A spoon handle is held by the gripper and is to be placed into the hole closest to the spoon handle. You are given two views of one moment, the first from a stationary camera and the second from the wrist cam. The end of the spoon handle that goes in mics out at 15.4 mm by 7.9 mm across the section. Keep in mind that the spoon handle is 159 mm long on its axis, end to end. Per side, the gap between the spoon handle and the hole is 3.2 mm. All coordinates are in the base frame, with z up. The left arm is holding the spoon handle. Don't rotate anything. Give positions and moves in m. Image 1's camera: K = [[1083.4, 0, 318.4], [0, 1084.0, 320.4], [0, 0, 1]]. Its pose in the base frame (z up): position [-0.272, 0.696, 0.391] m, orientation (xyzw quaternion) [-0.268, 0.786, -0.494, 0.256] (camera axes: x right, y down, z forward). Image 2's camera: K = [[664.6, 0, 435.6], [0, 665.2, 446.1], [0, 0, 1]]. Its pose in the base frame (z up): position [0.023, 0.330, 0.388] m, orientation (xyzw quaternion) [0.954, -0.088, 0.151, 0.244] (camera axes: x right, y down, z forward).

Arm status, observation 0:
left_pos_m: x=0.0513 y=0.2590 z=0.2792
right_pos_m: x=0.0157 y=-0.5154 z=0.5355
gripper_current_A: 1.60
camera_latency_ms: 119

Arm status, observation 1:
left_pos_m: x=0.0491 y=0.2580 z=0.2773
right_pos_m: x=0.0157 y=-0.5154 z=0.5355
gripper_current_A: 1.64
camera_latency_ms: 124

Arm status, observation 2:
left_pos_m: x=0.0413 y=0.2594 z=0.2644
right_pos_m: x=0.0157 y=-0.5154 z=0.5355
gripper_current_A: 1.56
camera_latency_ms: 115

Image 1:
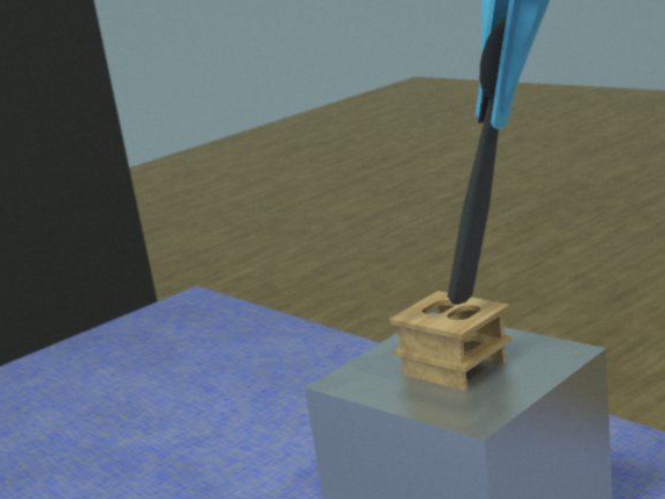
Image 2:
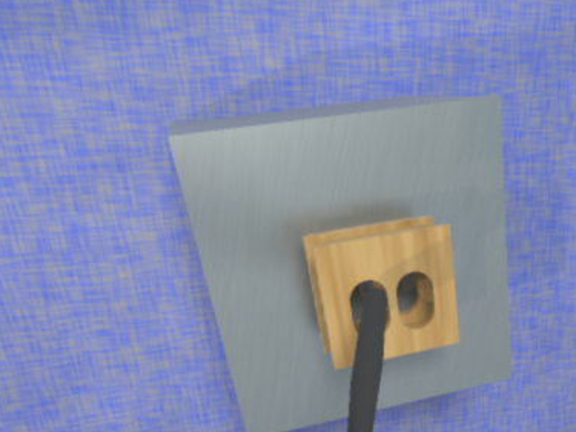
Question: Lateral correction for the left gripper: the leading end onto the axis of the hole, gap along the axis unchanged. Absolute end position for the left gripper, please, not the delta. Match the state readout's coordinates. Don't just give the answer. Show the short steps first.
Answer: Now at x=0.0413 y=0.2594 z=0.2644
Move by x=0.0003 y=-0.0039 z=0.0000
x: 0.0413 + 0.0003 = 0.0416
y: 0.2594 - 0.0039 = 0.2555
z: 0.2644 + 0.0000 = 0.2644
Answer: x=0.0416 y=0.2555 z=0.2644
